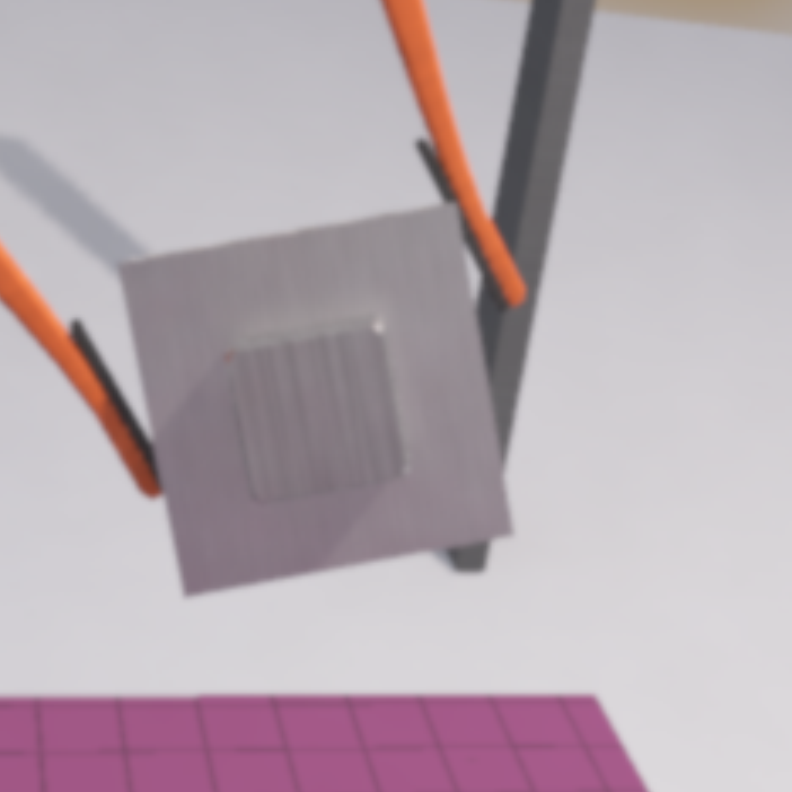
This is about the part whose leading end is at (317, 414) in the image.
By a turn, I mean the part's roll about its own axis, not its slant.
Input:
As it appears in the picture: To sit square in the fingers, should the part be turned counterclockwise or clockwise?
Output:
Counterclockwise
